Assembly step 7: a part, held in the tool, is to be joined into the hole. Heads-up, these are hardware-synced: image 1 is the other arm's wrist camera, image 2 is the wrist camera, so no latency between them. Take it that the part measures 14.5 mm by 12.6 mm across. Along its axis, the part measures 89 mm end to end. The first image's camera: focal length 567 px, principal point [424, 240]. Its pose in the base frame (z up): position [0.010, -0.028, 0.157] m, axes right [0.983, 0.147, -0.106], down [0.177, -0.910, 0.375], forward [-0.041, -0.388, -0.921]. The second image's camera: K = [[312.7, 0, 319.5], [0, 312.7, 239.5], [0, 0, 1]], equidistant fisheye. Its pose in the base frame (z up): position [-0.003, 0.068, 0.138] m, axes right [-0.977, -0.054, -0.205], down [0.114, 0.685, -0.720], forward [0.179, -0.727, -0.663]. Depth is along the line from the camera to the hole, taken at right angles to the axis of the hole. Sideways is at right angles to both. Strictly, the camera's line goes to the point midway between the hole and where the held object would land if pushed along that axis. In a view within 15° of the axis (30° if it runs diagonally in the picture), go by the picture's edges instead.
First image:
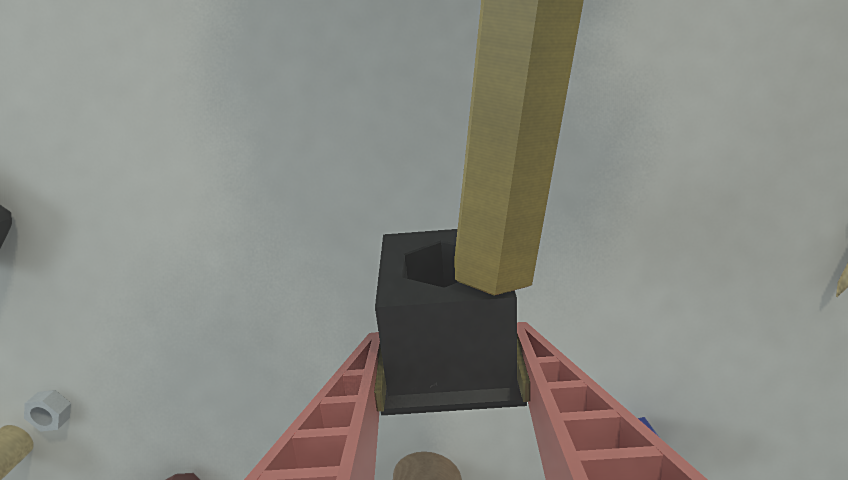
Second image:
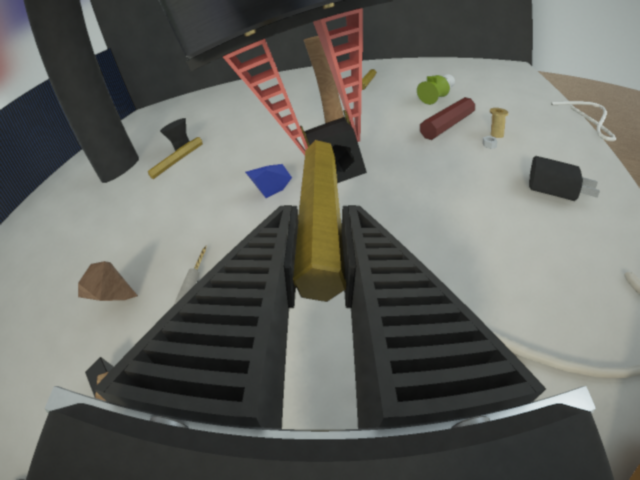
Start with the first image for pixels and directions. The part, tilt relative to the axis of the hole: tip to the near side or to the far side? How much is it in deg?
1° to the near side
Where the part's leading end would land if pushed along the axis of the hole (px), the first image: [491, 279]
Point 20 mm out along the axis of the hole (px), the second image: [347, 173]
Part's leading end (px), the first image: [491, 274]
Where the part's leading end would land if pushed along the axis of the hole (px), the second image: [319, 152]
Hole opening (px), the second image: [339, 158]
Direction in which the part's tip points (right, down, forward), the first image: [-0.06, 0.88, 0.46]
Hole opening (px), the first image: [442, 262]
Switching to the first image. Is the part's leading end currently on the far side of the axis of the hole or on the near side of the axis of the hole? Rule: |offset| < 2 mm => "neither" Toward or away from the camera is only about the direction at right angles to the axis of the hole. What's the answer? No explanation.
Near side
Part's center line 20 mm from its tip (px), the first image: [507, 162]
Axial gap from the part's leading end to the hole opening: 1.0 mm
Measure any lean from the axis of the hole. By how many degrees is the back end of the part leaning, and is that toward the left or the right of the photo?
8°, toward the right.
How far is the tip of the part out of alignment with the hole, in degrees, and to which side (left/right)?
8 degrees, left
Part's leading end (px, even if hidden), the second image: [319, 153]
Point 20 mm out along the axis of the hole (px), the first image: [434, 157]
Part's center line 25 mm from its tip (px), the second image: [319, 174]
